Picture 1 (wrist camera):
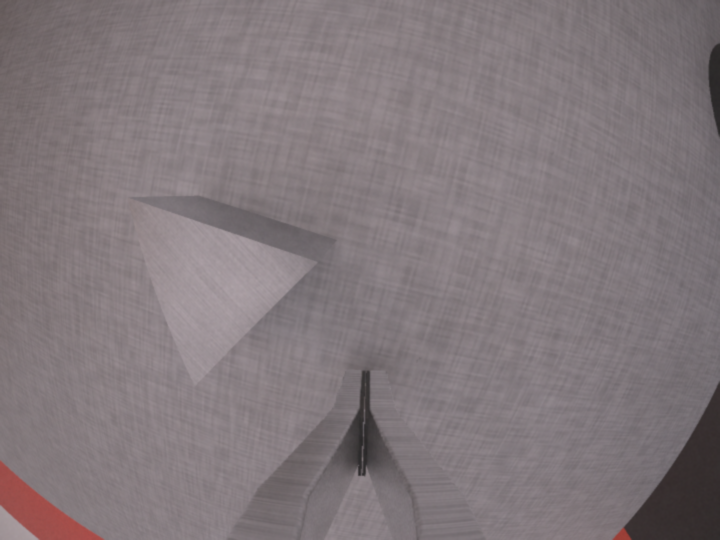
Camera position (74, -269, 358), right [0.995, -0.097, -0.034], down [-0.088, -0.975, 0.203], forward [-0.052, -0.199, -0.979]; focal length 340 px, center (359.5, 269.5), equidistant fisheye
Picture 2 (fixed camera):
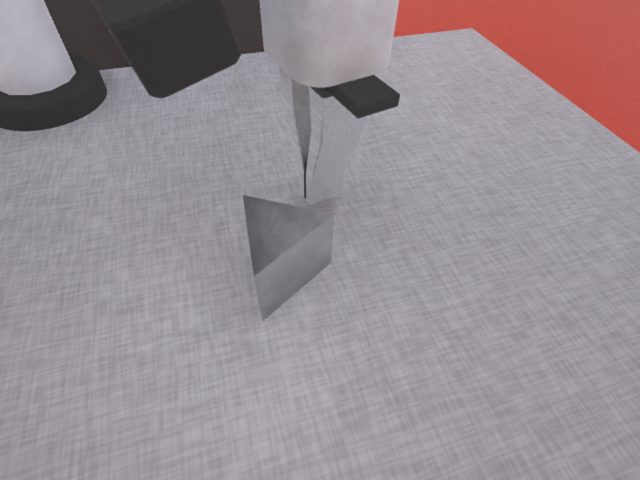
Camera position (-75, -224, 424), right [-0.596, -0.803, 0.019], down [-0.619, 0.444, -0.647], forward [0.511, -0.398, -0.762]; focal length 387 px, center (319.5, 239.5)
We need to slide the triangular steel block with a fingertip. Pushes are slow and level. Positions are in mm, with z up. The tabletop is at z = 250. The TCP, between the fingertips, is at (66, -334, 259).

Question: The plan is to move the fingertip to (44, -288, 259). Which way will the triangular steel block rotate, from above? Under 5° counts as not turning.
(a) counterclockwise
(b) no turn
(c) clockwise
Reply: a
